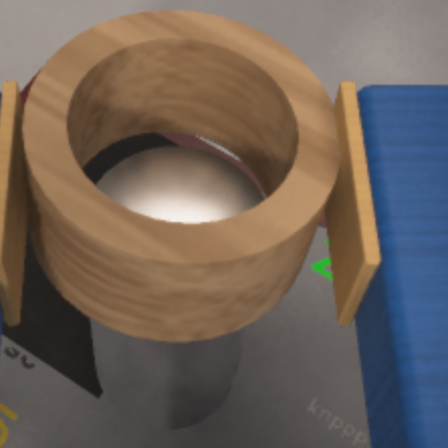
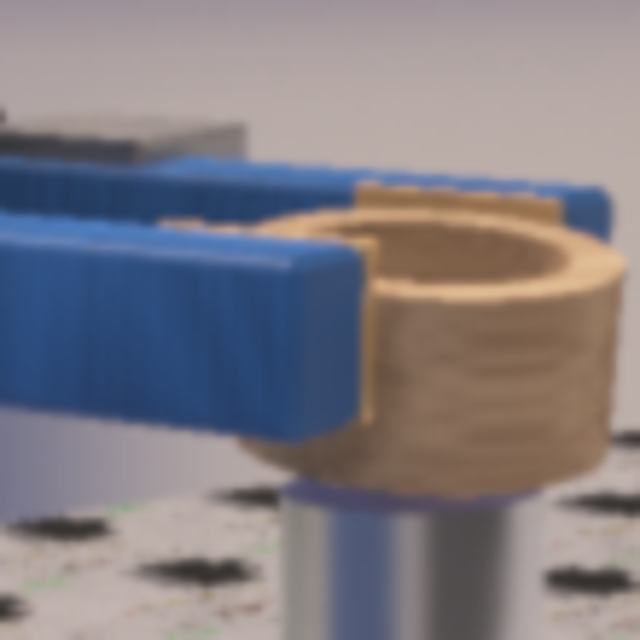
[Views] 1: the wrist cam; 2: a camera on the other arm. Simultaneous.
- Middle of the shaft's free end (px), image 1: [176, 229]
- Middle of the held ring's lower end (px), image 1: [169, 212]
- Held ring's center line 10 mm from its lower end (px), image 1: [176, 167]
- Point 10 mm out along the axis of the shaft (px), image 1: [179, 193]
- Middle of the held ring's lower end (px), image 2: [418, 441]
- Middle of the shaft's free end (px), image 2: [411, 487]
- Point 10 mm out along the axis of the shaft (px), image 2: [411, 383]
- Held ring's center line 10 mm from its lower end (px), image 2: [425, 338]
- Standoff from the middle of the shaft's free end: 4.3 mm
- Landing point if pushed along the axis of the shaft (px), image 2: [418, 485]
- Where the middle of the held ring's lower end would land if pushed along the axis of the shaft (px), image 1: [168, 227]
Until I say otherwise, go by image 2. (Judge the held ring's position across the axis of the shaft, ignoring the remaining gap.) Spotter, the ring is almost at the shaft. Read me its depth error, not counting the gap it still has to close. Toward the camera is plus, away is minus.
-0.9 mm
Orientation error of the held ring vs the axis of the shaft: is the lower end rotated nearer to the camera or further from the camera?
Further
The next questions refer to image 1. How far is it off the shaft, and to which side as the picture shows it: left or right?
1.1 mm to the left
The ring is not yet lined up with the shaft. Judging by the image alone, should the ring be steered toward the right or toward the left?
Toward the right
